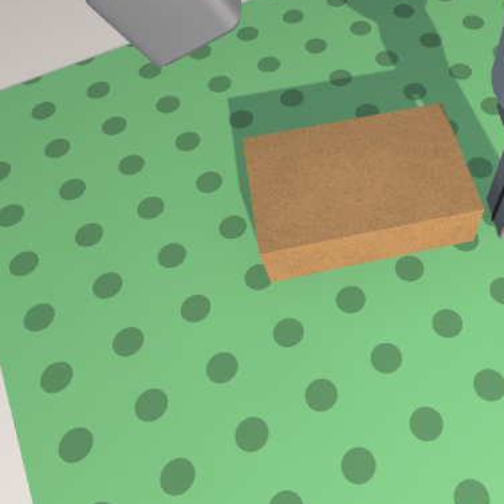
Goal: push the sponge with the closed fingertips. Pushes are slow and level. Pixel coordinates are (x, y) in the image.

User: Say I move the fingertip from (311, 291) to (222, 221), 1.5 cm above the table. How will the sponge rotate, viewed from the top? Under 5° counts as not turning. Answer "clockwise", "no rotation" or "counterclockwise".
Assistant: clockwise
